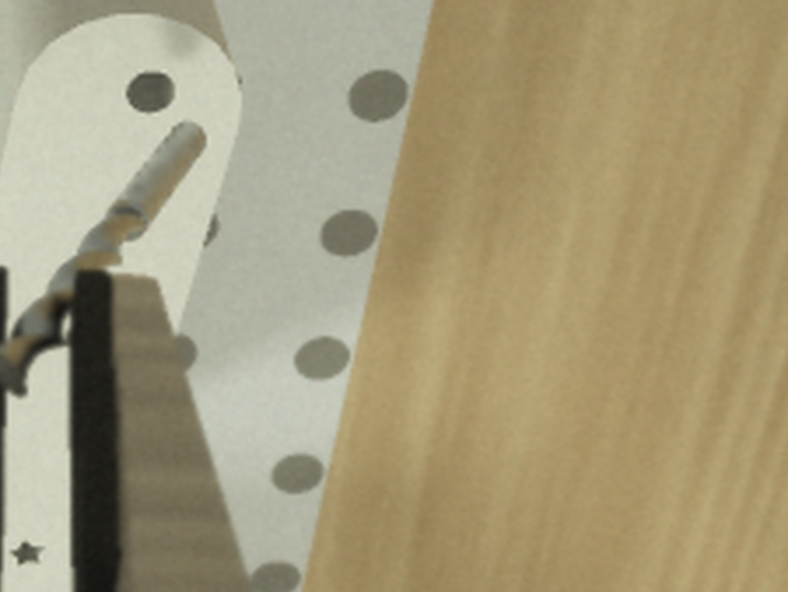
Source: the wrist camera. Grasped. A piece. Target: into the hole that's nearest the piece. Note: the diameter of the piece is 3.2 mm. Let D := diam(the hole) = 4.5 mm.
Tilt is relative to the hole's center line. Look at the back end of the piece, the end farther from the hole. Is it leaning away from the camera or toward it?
Toward it
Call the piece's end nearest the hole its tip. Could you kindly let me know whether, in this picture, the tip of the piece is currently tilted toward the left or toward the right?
The tip is tilted toward the right.
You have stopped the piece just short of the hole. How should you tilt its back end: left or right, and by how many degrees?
Right, 14°
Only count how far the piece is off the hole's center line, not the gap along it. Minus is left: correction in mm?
-2.3 mm
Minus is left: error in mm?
2.3 mm
